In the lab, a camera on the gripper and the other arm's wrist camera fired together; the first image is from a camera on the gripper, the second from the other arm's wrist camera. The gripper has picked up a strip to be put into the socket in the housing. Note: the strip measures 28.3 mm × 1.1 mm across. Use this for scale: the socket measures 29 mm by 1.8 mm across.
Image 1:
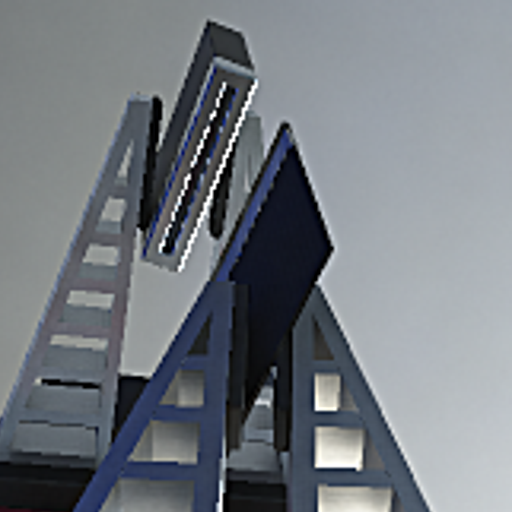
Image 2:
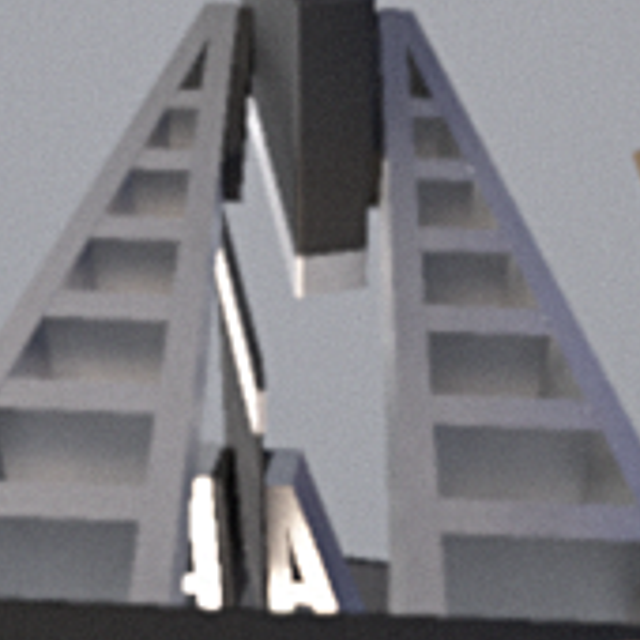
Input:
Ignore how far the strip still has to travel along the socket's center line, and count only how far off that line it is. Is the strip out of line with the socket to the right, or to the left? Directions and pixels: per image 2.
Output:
left
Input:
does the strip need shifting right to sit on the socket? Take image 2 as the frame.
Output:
yes
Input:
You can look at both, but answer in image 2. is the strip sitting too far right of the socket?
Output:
no
